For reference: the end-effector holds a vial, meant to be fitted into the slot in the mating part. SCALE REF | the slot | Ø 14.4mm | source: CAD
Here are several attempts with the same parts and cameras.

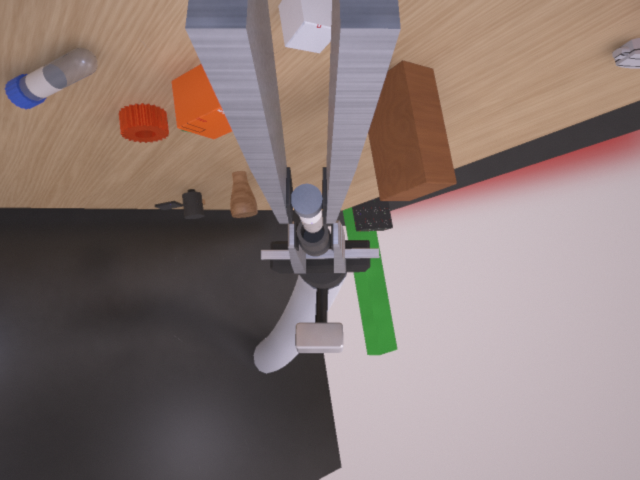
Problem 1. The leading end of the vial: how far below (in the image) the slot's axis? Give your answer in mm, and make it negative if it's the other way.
0.0

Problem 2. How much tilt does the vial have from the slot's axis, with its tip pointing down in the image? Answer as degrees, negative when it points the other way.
0

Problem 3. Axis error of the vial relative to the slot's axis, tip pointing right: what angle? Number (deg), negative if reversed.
0

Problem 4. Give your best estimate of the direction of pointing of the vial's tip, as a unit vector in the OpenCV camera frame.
[0.02, 0.14, 0.99]

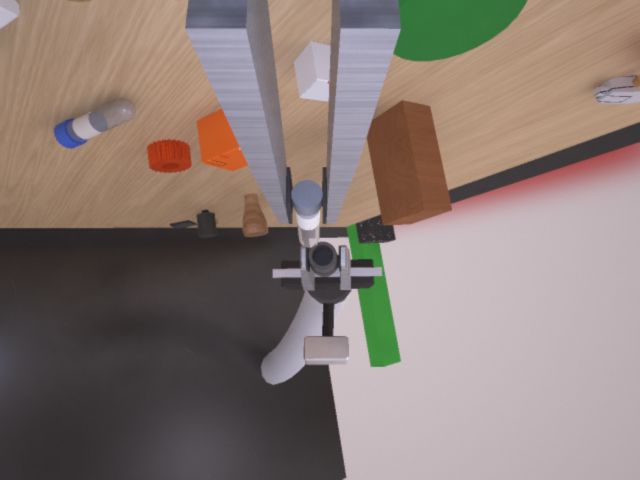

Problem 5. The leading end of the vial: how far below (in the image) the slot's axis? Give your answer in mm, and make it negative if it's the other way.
-1.0

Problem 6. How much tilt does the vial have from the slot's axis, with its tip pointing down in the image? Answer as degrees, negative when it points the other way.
+10

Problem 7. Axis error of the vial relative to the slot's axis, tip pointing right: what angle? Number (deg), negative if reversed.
-3

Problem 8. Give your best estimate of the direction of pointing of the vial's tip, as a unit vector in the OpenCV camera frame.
[-0.02, 0.33, 0.94]

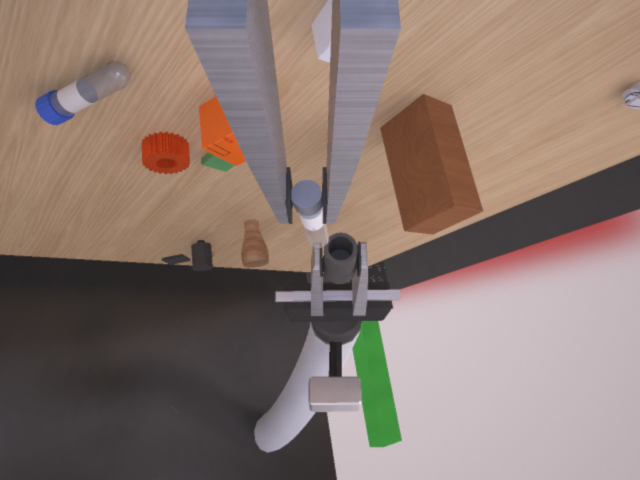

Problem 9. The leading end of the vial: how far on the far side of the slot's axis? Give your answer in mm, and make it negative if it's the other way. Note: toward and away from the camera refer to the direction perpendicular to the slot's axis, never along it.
-0.2

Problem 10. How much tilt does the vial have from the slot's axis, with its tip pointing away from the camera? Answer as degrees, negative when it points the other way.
0

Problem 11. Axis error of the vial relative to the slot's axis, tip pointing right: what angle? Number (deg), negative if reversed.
+4

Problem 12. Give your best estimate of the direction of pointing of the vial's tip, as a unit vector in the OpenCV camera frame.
[0.08, 0.34, 0.94]

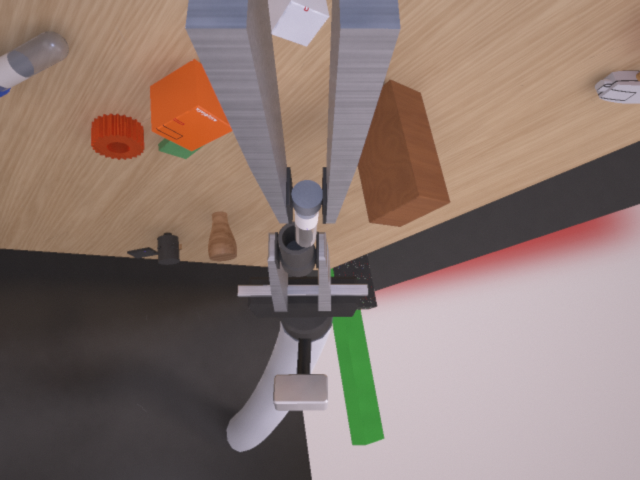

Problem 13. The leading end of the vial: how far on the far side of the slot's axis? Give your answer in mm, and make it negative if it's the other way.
-1.0

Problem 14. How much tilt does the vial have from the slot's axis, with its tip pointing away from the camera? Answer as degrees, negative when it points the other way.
0

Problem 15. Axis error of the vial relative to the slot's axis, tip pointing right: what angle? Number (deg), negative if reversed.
-2

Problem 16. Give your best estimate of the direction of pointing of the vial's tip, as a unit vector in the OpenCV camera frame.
[-0.05, 0.33, 0.94]

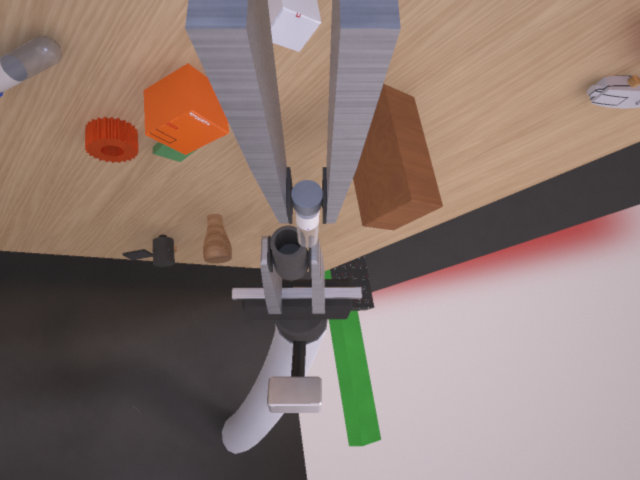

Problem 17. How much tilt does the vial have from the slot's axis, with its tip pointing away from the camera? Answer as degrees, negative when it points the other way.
0

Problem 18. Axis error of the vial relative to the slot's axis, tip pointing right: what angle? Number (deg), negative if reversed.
-1

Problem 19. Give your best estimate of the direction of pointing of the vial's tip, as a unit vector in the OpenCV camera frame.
[-0.03, 0.33, 0.94]

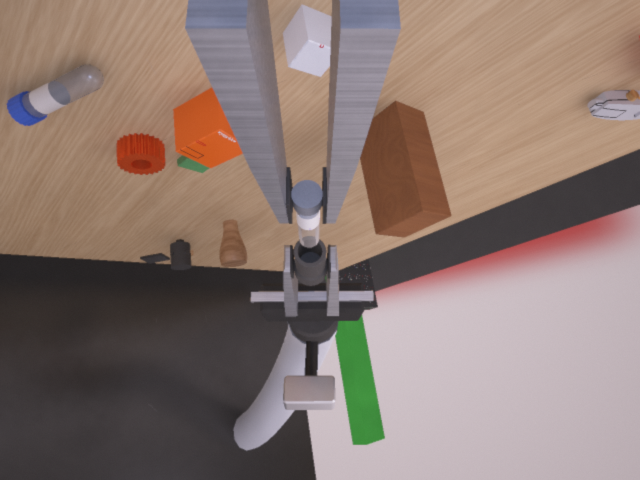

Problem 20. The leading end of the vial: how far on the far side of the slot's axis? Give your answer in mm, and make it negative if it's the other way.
0.0

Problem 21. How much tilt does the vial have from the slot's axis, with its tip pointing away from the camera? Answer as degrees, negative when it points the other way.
0

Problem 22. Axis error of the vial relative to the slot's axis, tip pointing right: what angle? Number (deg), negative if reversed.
0

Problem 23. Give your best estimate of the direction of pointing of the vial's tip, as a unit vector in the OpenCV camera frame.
[-0.02, 0.33, 0.94]
